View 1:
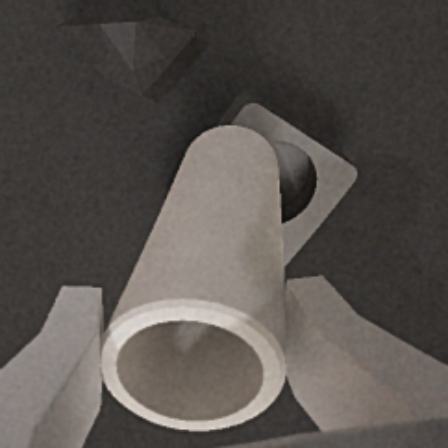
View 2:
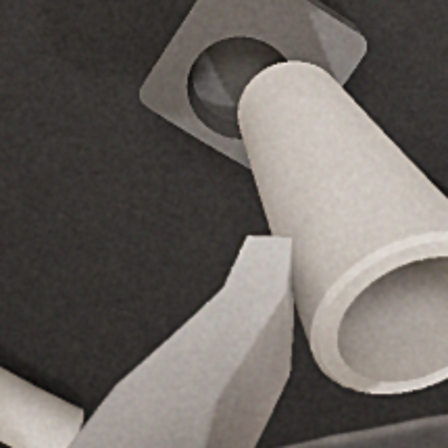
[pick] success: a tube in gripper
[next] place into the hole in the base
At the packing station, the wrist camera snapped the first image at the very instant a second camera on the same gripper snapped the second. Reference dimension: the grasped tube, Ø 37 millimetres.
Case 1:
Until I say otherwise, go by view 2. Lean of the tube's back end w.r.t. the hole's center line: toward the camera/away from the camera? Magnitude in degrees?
toward, 1°

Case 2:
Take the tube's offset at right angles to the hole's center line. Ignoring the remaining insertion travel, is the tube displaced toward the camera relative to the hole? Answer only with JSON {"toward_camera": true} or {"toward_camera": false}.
{"toward_camera": false}

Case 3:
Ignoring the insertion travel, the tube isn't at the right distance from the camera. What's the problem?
It's too far from the camera.

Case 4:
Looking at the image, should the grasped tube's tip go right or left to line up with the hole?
left

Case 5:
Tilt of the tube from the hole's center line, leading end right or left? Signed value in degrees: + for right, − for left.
-7
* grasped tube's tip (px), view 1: (230, 170)
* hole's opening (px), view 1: (271, 184)
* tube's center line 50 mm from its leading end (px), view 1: (219, 229)
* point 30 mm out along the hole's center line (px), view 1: (283, 216)
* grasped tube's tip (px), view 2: (292, 113)
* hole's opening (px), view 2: (241, 89)
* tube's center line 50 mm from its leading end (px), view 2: (327, 174)
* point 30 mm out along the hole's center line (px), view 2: (238, 120)
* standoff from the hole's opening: 4 mm
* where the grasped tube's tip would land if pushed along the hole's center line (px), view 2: (291, 109)
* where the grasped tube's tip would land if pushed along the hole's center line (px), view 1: (229, 167)
